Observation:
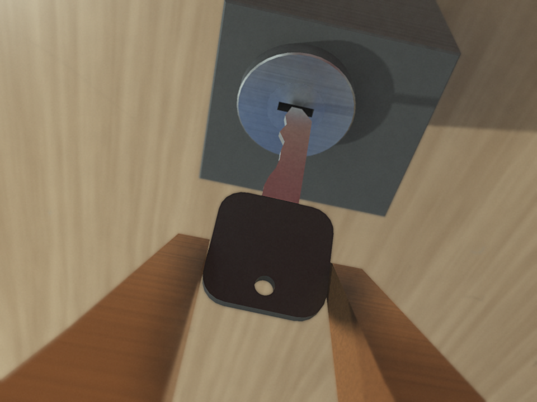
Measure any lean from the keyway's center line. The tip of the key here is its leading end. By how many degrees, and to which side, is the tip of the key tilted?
4.2° to the right

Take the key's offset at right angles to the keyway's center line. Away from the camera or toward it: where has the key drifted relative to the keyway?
Toward it

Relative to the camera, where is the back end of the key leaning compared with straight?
Away from the camera

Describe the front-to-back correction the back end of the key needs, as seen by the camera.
Leaning toward the camera

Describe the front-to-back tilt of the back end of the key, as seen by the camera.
Leaning away from the camera
